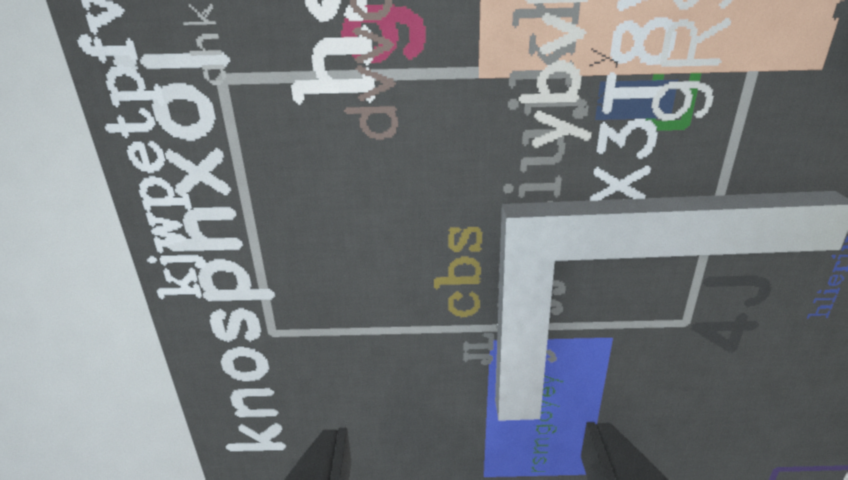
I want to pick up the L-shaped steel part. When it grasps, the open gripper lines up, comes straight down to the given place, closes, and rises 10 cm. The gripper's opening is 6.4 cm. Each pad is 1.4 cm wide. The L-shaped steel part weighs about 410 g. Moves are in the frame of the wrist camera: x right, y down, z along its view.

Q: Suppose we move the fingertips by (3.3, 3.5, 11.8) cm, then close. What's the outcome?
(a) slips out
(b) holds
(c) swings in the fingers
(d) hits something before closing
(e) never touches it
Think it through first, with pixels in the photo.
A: Open fingertips: (450, 425) and (580, 422)
Their height above the table: 0.5 cm
Way in: clear.
Between the pads: nothing. They close 0.3 cm to the side of it.
Answer: e
